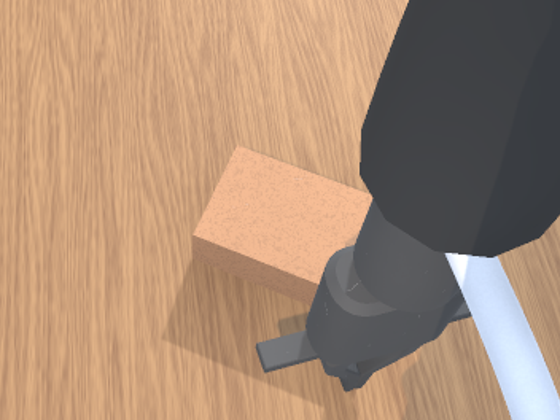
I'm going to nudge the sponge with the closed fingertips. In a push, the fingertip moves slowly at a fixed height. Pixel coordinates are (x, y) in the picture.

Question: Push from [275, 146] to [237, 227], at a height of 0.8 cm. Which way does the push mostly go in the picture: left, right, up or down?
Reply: down

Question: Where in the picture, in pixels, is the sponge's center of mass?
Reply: [295, 232]

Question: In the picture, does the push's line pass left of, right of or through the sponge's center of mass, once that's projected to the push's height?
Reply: Left of it

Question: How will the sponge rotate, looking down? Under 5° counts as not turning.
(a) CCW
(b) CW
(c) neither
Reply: a
